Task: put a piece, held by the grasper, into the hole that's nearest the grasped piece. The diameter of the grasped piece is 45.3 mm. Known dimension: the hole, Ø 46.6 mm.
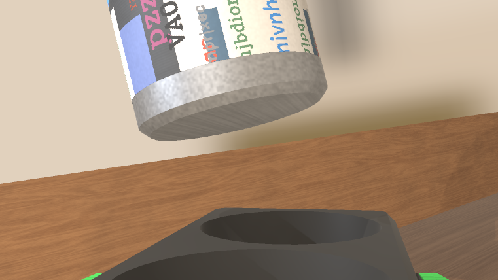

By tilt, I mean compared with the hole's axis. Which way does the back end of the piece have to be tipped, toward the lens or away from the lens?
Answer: Toward the lens
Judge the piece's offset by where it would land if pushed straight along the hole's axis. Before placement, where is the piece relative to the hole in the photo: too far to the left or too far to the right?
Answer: It's too far to the left.
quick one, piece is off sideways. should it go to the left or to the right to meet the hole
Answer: to the right
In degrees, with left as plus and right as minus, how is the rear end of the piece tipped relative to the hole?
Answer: +14°
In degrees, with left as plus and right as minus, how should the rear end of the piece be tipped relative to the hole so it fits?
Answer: -14°
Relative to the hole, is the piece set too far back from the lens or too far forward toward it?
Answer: Too far forward toward the lens, 8.0 mm.
